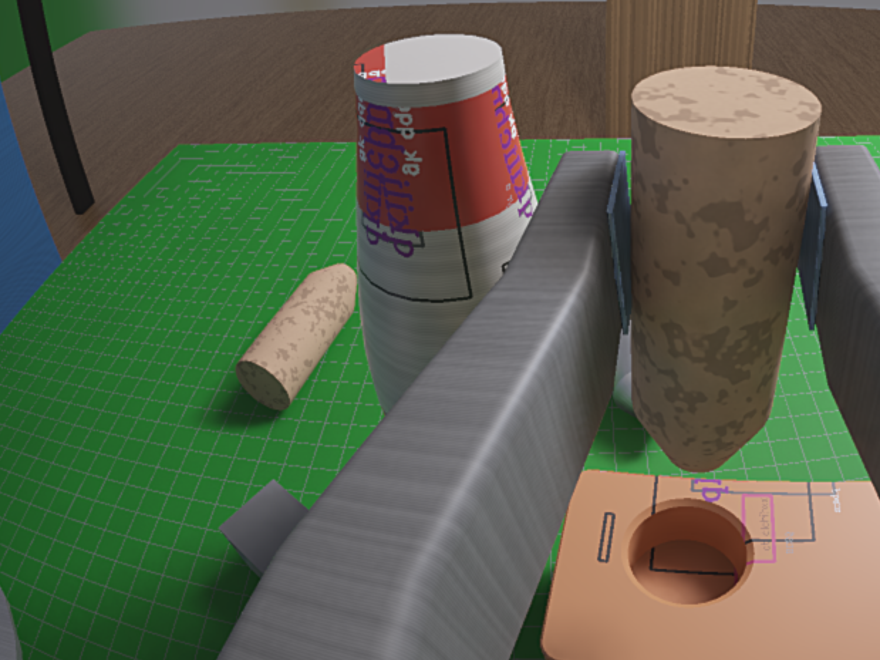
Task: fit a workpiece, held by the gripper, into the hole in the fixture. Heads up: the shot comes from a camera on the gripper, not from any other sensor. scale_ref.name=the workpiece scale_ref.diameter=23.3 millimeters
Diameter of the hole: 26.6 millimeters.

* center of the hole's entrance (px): x=687, y=550
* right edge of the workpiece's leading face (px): x=730, y=450
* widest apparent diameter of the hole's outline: 120 px
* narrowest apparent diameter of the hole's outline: 98 px

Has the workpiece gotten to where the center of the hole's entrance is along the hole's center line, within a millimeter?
no
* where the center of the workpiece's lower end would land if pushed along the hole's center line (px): x=688, y=550
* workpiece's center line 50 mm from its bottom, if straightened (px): x=717, y=212

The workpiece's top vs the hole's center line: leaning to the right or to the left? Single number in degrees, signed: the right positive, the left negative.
0

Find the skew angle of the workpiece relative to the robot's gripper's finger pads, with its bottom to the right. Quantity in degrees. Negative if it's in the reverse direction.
-5

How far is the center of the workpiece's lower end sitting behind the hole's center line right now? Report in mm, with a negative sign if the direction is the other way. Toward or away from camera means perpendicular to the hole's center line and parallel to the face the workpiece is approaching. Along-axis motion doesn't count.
0

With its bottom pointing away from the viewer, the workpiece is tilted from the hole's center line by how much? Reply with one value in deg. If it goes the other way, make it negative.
0
